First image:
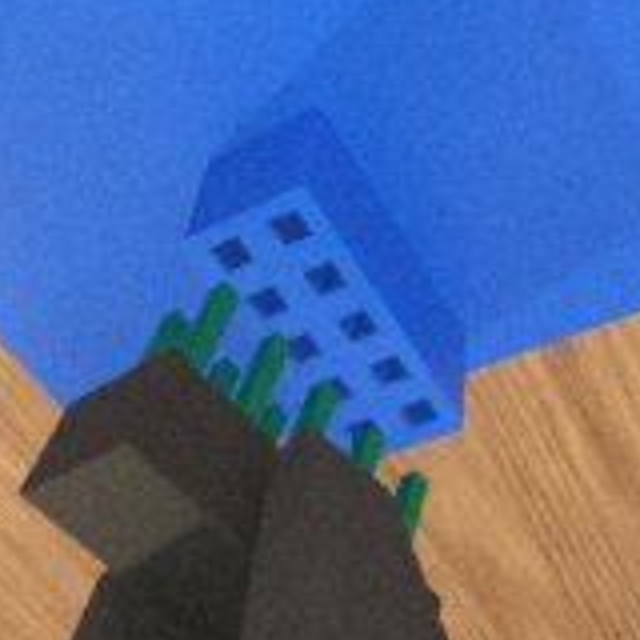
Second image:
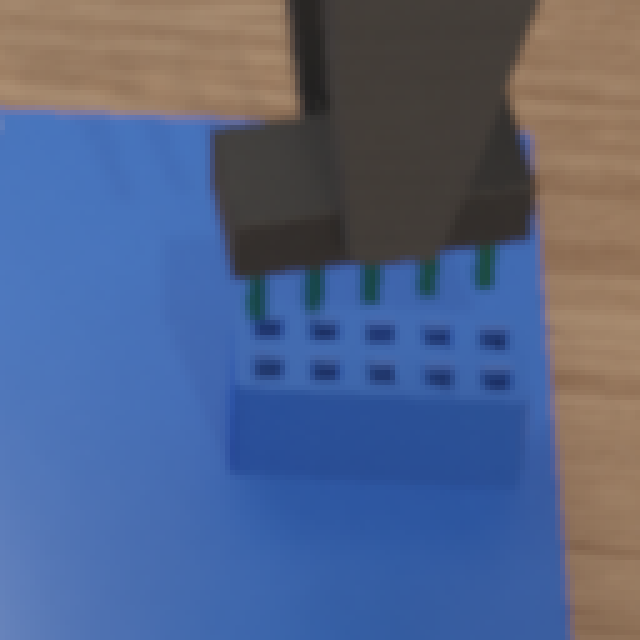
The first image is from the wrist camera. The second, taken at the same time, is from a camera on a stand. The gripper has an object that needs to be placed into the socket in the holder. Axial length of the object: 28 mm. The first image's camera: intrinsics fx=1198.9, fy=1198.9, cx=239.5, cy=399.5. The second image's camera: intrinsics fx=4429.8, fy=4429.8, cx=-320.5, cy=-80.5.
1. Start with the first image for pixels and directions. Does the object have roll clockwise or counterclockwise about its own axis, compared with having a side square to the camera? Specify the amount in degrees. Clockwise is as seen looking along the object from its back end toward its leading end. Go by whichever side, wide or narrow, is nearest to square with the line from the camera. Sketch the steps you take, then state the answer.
Across its leading end, its midline runs from [193, 298] to [395, 495]
Square to the camera, that would run from [157, 345] to [442, 458]
So it's rolled about 32° clockwise
=> Clockwise, 32°
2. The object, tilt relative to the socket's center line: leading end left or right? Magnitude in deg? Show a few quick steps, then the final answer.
Leading end at [299, 401]
20 mm back along its center line: [244, 539]
If it were straight, that would be at [277, 536]
The difference has a component of 32.5 px left
At about 9.9 px/mm, that's 32.5 / 9.9 = 3.3 mm
Its back end leans asin(3.3 / 20) = 9° that way, so its leading end points right
=> Right, 9°
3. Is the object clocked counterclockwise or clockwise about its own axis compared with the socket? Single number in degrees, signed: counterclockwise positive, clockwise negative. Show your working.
Across its leading end, its midline runs from [193, 298] to [395, 495]
Matched to the socket, that would run from [216, 289] to [372, 500]
So it's rolled about 11° counterclockwise
=> 11
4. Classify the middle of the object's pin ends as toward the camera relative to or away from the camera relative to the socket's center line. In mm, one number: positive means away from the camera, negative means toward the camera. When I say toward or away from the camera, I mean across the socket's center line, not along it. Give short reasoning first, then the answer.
The first image: leading end at [299, 401], socket at [329, 339]
The second image: leading end at [363, 275], socket at [382, 351]
Let g be the gap along the axis, d the offset away from the first image's camera, and s the offset to the right in the first image
s ≈ -2.4 mm
In the first image it looks 7.3 mm out along the axis: 0.65 g + 0.76 d + 0.01 s = 7.3
In the second image it looks 10.2 mm out along the axis: 0.71 g - 0.36 d + 0.6 s = 10.2
Solving: g = 14.8 mm, d = -3.1 mm
=> -3.1
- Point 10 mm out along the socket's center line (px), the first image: [321, 394]
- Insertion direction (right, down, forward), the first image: [0.15, -0.68, 0.72]
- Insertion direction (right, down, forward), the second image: [0.02, 0.77, 0.64]
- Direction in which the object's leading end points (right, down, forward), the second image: [0.07, 0.64, 0.76]
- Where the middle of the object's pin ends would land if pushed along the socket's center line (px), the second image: [355, 350]
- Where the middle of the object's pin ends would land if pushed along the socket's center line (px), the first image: [312, 318]
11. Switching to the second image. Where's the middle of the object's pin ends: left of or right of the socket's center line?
Left
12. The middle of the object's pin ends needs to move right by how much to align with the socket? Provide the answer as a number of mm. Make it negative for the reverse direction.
3.8
